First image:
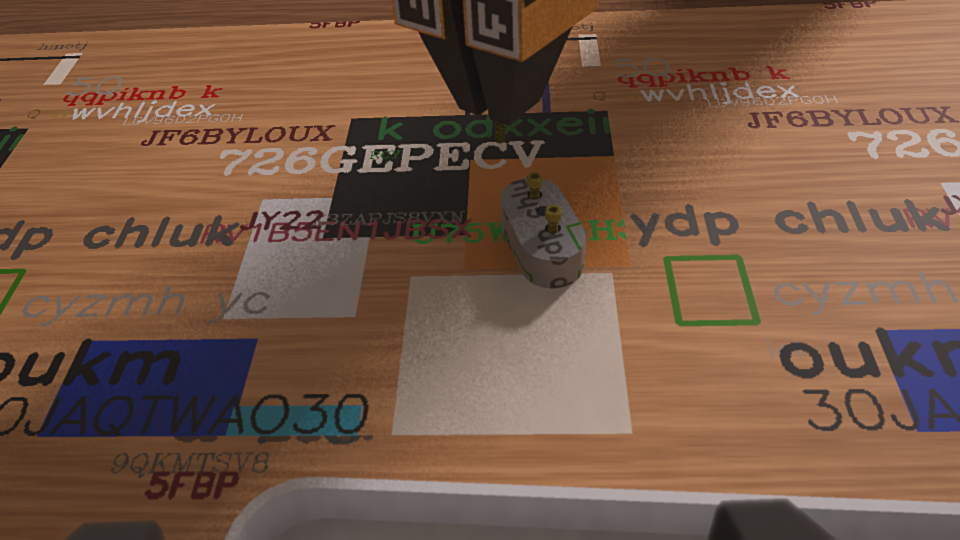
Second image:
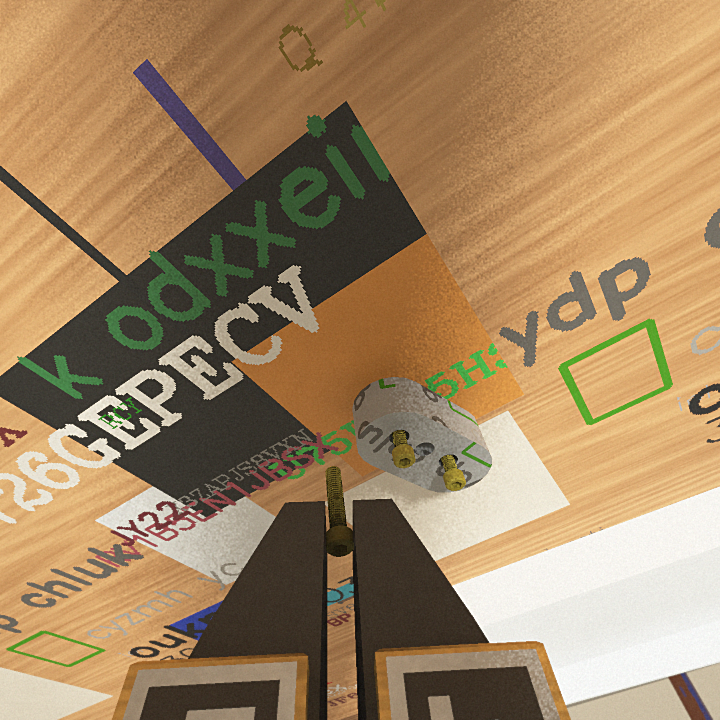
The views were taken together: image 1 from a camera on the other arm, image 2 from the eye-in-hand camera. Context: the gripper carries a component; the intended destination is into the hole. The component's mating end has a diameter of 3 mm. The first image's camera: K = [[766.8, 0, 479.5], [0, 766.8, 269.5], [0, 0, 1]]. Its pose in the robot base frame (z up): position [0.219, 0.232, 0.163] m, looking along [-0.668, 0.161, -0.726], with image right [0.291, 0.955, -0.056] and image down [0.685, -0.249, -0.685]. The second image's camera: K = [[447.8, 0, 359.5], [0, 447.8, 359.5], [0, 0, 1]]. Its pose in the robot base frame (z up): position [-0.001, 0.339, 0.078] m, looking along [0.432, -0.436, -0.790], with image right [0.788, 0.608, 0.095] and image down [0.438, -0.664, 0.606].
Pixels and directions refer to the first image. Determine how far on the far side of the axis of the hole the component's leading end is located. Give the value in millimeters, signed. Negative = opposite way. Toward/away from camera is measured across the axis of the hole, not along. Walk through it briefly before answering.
The first image: leading end at (499, 140), hole at (543, 210)
The second image: leading end at (332, 471), hole at (424, 449)
Let g be the gap along the axis, d the offset away from the first image's camera, and s the offset to the right in the first image
s ≈ -12.5 mm
In the first image it looks 20.8 mm out along the axis: 0.74 g + 0.67 d + 0.03 s = 20.8
In the second image it looks -0.3 mm out along the axis: 0.77 g - 0.6 d - 0.21 s = -0.3
Solving: g = 11.2 mm, d = 19.2 mm
Final answer: 19.2

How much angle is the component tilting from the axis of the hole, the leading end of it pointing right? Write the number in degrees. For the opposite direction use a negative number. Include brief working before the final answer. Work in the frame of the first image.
Leading end at (499, 140)
10 mm back along its center line: (500, 112)
If it were straight, that would be at (498, 113)
The difference has a component of 2.1 px right
At about 3.46 px/mm, that's 2.1 / 3.46 = 0.6 mm
Its back end leans asin(0.6 / 10) = 3° that way, so its leading end points left
Final answer: -3

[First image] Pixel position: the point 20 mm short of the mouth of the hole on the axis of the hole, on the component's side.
(544, 156)

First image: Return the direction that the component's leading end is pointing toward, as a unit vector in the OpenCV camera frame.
[-0.01, 0.72, 0.70]

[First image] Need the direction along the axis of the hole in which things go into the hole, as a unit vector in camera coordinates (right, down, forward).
[0.06, 0.69, 0.73]

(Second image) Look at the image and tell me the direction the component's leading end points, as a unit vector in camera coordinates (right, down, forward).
[-0.12, -0.55, 0.83]

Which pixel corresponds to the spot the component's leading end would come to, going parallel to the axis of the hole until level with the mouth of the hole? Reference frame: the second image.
(330, 428)

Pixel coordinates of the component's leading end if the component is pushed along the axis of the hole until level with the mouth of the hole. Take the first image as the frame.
(501, 170)

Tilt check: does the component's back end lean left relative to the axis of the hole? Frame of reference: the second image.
No

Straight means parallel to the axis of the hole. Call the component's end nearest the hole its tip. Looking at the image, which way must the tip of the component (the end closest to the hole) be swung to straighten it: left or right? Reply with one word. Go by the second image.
right
